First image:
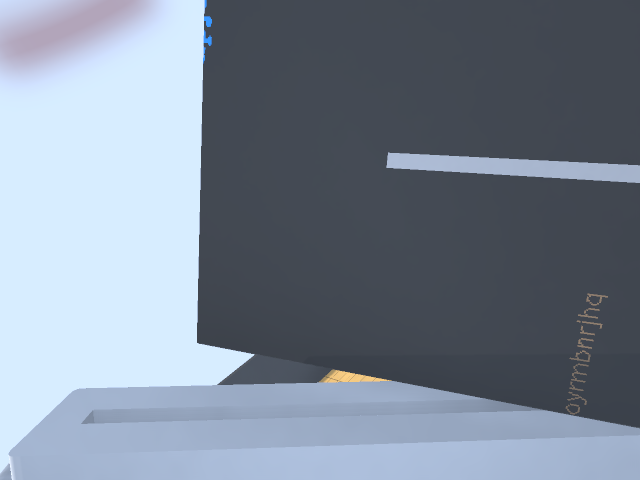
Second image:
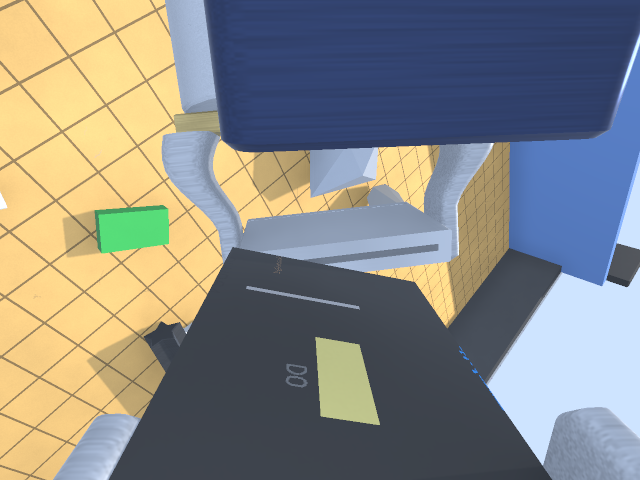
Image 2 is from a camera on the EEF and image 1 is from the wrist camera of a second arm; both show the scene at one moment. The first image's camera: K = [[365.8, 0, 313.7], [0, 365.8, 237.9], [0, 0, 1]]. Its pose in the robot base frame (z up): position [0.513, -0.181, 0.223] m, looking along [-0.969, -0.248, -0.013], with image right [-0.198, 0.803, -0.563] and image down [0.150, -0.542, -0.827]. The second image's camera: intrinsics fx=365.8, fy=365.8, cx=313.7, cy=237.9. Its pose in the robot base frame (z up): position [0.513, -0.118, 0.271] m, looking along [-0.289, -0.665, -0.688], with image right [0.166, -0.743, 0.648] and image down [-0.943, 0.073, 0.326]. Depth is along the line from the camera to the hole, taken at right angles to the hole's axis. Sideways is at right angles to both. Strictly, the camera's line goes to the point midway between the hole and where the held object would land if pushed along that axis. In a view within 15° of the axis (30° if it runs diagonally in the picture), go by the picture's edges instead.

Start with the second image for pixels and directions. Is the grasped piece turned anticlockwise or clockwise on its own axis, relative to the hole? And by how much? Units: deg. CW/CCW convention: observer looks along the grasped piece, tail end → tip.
18 deg clockwise
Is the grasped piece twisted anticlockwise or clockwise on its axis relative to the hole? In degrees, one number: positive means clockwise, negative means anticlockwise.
18
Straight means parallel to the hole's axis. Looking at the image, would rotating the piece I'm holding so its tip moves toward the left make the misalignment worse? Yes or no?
No
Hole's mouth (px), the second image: (347, 258)
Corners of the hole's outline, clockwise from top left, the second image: (253, 265), (437, 243), (437, 250), (254, 272)
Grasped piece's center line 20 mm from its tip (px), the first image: (450, 197)
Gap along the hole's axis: 2 mm
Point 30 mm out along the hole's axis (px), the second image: (372, 307)
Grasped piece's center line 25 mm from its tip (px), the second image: (332, 308)
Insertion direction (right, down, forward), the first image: [-0.01, 0.99, 0.16]
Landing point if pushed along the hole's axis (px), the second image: (324, 263)
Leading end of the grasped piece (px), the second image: (325, 265)
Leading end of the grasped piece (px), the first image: (426, 386)
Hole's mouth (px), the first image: (363, 408)
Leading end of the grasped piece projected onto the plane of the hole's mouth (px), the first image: (425, 401)
